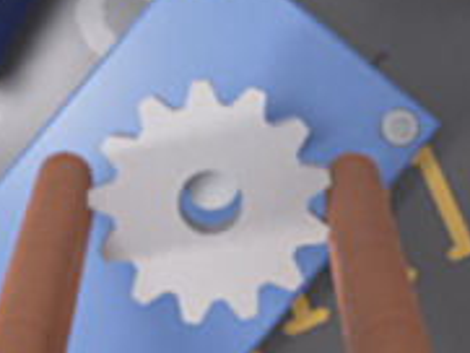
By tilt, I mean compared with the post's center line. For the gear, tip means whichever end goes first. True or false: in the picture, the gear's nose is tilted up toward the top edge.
True
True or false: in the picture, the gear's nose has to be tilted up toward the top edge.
False
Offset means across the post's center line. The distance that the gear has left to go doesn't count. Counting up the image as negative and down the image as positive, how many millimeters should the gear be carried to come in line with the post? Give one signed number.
-1.8 mm
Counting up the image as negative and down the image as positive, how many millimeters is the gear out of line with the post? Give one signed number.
+1.8 mm
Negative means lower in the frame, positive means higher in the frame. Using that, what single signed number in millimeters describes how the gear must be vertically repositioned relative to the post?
+1.8 mm
